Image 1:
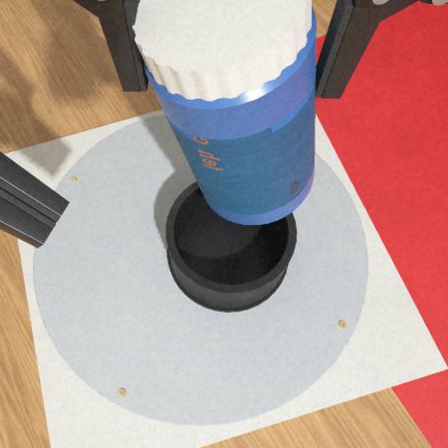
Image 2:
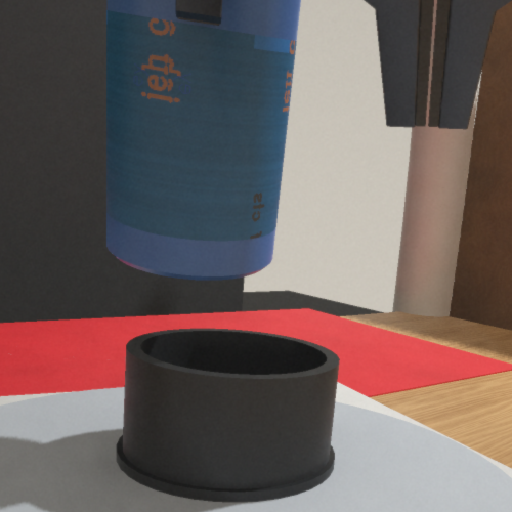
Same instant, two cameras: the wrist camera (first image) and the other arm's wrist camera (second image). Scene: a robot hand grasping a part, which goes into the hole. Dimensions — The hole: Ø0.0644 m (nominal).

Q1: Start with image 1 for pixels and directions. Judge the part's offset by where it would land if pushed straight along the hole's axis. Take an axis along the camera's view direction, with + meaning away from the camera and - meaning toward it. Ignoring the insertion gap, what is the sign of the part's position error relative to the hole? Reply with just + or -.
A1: +
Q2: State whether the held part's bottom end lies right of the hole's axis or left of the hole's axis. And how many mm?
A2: right, 9 mm
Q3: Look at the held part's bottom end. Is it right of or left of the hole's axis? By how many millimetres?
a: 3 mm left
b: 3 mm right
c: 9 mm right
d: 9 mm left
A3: c
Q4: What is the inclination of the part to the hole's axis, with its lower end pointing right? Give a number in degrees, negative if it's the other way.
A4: 12
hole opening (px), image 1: [230, 229]
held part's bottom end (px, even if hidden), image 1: [256, 176]
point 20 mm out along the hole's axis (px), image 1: [232, 214]
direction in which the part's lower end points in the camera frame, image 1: [0.28, 0.38, 0.88]
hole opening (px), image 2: [235, 350]
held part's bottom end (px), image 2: [191, 254]
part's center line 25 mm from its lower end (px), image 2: [195, 182]
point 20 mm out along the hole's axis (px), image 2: [239, 293]
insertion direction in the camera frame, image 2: [-0.10, 0.97, 0.22]
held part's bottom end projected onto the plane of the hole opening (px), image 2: [186, 340]
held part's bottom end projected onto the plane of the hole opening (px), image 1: [250, 203]
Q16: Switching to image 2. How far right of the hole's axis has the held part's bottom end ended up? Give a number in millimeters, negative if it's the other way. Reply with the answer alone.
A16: -17
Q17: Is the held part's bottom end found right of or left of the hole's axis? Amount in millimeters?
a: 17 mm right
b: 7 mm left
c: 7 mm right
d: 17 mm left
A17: d
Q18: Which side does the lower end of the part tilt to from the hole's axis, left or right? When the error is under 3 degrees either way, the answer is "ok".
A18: ok
